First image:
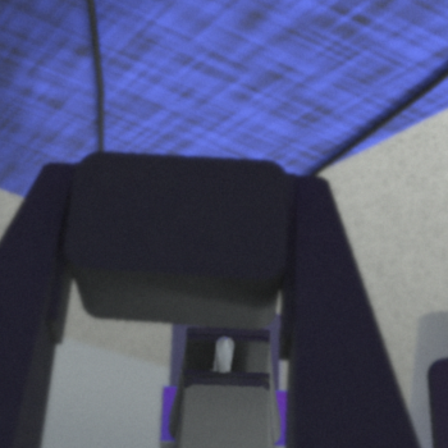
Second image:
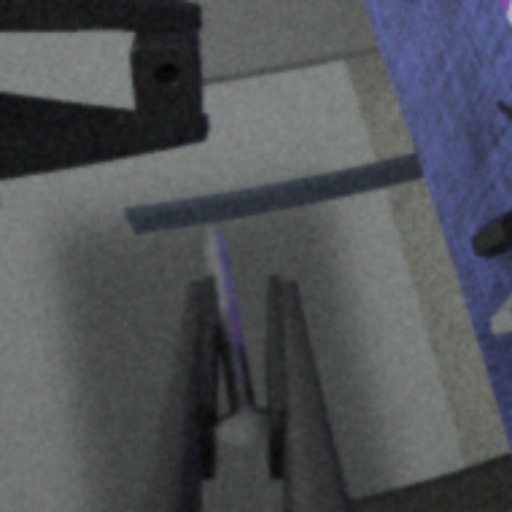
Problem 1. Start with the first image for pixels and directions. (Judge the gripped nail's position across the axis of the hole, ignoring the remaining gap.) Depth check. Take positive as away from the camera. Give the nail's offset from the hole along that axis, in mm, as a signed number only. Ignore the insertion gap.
+10.4
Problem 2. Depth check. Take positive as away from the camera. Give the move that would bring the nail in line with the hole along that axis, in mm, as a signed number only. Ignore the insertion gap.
-10.4
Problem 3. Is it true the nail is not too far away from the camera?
No
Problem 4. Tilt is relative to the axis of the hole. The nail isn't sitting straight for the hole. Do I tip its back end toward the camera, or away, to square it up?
Toward
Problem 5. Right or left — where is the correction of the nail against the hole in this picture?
Left
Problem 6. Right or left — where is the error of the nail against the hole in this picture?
Right
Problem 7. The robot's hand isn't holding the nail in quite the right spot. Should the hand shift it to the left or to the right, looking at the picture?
It should shift it to the left.
